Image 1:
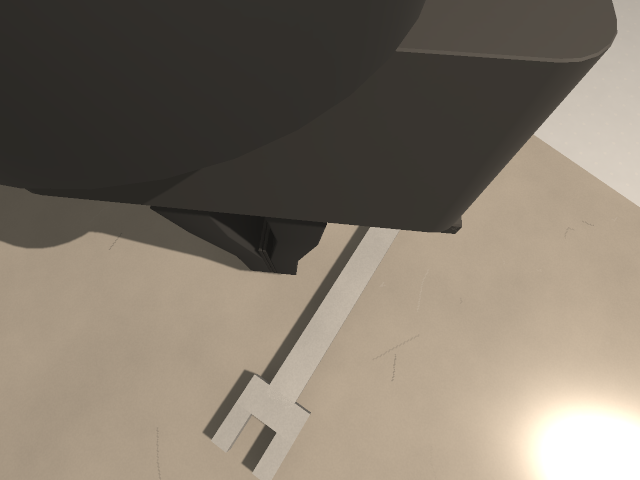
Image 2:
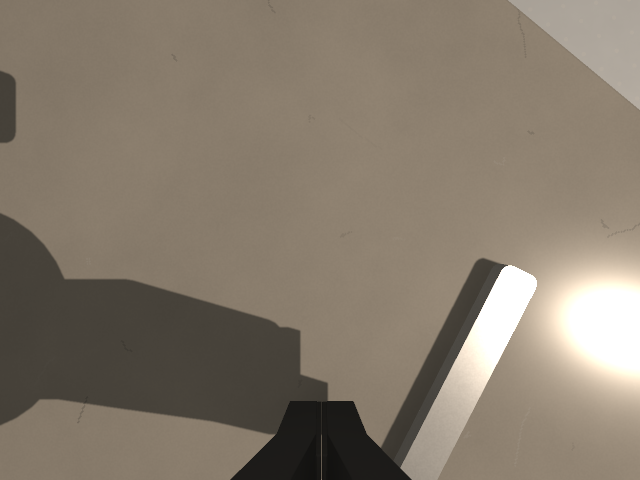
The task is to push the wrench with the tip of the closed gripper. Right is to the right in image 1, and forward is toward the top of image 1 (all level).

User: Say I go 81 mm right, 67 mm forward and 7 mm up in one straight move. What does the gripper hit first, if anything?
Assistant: Nothing
